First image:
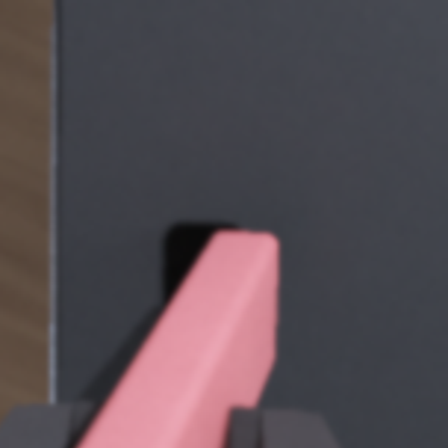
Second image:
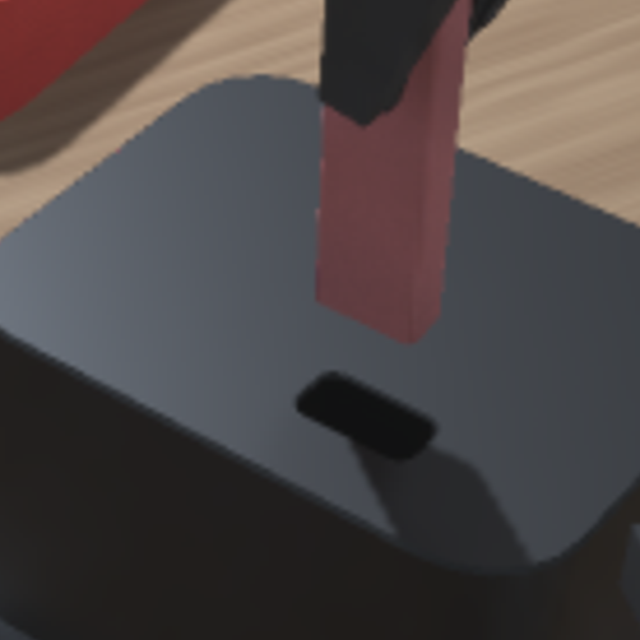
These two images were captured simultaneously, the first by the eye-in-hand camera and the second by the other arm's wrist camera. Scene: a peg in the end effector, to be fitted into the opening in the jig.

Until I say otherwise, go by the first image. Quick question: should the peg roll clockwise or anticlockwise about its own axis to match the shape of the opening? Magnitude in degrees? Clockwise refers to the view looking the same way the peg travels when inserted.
0.0°
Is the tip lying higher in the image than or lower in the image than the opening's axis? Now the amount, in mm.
2 mm higher
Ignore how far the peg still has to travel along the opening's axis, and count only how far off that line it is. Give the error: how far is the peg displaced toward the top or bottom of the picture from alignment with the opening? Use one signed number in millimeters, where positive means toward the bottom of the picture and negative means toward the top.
-2 mm
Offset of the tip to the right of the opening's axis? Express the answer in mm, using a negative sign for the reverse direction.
3
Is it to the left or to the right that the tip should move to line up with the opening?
left
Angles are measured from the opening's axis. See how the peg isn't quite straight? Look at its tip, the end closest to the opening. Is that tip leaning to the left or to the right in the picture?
Right
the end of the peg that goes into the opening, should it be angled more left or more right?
left
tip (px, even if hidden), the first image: (243, 299)
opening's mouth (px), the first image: (202, 298)
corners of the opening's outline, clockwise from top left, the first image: (163, 224), (245, 226), (241, 371), (160, 369)
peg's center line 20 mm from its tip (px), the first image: (210, 363)
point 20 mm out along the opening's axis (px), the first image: (201, 360)
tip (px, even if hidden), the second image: (376, 310)
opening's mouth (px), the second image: (366, 415)
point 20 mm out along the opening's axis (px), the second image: (393, 251)
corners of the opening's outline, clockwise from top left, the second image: (289, 405), (330, 369), (442, 424), (403, 463)
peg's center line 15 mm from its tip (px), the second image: (384, 194)
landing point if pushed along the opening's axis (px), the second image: (363, 387)
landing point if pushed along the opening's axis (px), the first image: (242, 272)
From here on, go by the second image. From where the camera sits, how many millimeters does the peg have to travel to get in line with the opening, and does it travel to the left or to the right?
1 mm, to the right
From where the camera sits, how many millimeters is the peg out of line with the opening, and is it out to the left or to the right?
1 mm, to the left
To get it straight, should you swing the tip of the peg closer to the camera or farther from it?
closer
